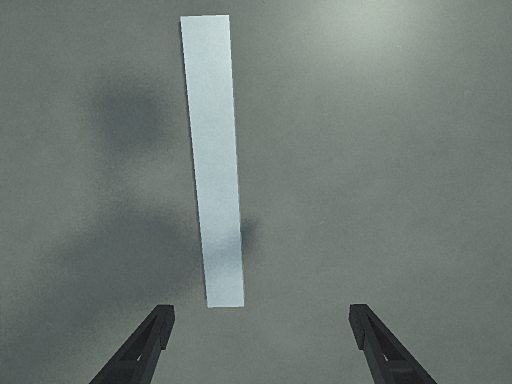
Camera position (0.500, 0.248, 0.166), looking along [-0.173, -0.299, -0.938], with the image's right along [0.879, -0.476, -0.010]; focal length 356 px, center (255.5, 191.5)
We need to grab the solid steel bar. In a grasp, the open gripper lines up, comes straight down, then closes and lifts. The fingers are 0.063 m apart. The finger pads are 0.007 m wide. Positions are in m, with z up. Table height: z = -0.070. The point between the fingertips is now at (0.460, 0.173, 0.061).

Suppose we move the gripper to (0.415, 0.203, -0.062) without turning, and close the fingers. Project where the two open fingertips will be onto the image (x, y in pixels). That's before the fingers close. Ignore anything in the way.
(135, 186) and (228, 185)

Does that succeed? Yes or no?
No
